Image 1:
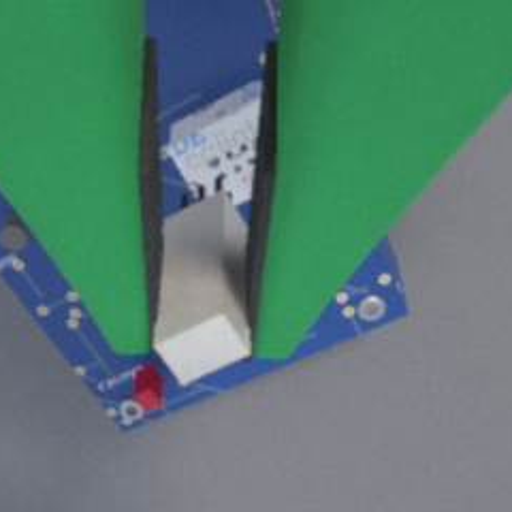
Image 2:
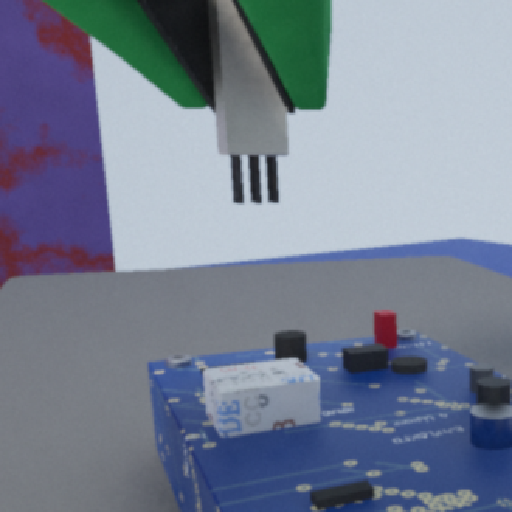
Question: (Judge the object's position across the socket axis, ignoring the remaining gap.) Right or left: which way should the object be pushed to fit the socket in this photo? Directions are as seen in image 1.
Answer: It should be pushed to the right.
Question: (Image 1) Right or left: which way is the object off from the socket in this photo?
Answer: It's off to the left.
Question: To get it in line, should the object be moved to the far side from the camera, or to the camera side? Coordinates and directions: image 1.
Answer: To the far side from the camera, 9.8 mm.
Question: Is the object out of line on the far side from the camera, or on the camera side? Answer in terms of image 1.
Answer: On the camera side, 9.8 mm.
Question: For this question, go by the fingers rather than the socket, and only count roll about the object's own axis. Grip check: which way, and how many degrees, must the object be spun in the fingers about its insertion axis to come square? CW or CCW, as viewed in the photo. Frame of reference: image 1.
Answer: CW 32°
